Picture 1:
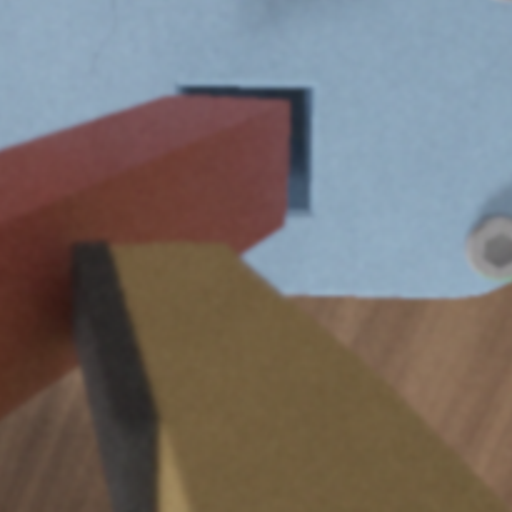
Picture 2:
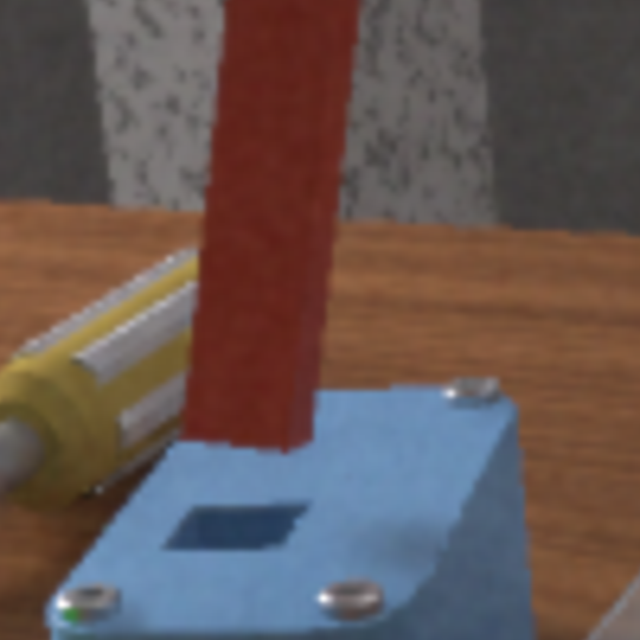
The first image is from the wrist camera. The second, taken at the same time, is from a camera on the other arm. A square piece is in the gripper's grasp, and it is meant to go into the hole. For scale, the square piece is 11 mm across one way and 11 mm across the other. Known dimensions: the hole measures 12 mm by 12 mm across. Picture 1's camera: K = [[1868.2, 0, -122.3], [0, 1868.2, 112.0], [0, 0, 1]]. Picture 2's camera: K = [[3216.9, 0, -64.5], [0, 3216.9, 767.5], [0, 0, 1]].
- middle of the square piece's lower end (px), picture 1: (226, 159)
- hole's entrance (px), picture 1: (246, 149)
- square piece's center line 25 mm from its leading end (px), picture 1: (140, 200)
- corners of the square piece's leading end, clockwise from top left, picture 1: (167, 94), (290, 100), (286, 226), (164, 216)
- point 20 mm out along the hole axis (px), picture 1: (245, 218)
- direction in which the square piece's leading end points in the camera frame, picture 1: [0.43, -0.10, 0.90]
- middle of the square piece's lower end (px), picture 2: (246, 441)
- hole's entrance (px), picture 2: (236, 526)
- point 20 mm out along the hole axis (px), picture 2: (215, 339)
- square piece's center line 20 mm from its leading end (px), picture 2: (268, 243)
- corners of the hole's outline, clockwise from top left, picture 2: (195, 507), (307, 504), (279, 546), (164, 549)
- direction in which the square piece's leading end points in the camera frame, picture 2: [-0.09, 0.97, 0.22]
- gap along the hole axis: 8.5 mm
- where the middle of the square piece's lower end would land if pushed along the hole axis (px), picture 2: (255, 520)
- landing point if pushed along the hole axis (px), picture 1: (227, 133)
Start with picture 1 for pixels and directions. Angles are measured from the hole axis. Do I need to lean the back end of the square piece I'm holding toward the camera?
No.
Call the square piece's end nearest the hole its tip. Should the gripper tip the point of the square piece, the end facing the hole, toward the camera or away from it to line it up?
Toward the camera
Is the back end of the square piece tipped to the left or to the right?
left
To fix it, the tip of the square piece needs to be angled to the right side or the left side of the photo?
It needs to be angled to the left side.
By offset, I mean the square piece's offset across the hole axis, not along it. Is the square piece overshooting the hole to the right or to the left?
left
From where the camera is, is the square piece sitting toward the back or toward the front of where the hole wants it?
front
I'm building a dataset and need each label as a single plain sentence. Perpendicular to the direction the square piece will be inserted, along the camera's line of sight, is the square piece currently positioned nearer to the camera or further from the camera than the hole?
It is positioned nearer to the camera.
